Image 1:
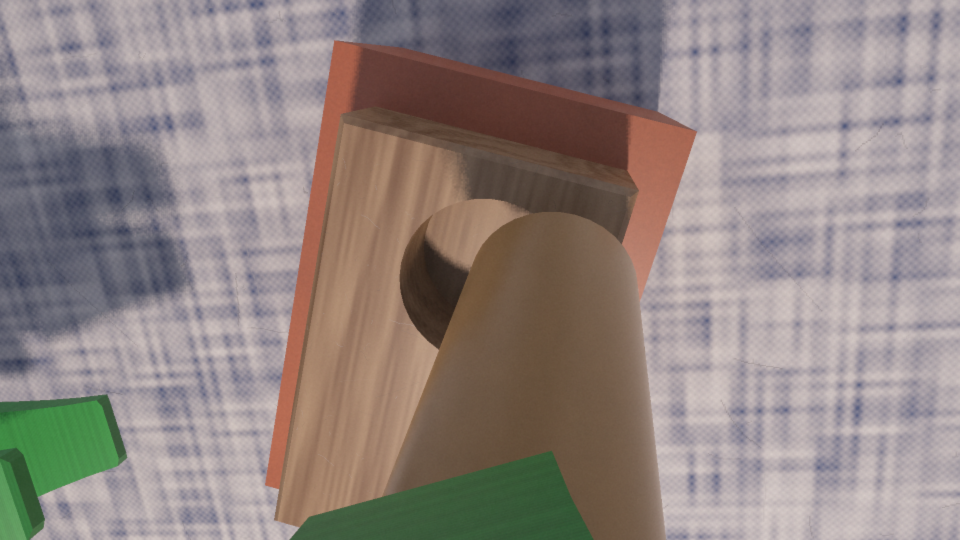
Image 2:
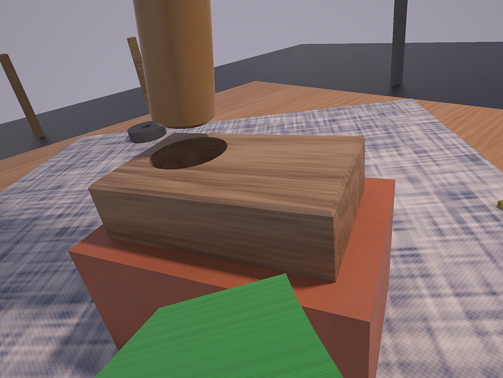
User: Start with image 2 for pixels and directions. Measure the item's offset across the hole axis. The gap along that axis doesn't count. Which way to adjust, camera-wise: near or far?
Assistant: Near.
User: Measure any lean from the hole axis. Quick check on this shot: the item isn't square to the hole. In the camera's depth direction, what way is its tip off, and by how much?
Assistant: Away from the camera, 6°
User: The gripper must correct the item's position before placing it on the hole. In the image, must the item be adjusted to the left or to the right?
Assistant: To the left
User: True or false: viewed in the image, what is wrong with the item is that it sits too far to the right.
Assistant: True
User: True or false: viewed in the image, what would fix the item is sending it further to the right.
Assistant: False
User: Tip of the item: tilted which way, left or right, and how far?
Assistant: 8° to the left
